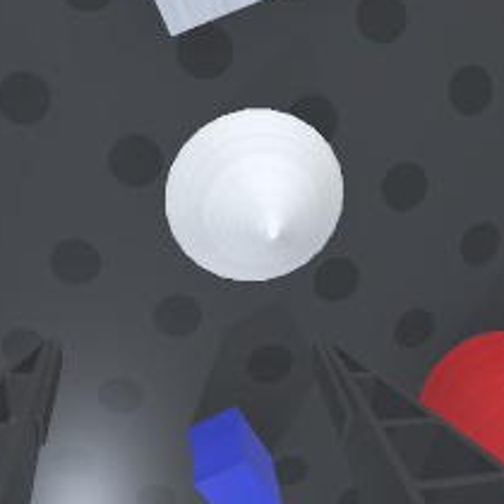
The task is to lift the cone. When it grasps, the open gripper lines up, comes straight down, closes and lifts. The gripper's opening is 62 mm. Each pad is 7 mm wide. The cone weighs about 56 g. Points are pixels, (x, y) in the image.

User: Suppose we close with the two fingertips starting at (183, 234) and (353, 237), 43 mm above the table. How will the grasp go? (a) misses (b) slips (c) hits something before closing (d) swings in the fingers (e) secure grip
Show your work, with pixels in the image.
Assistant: Way in: clear.
Between the pads: nothing. They close 4 mm short of it.
Answer: a
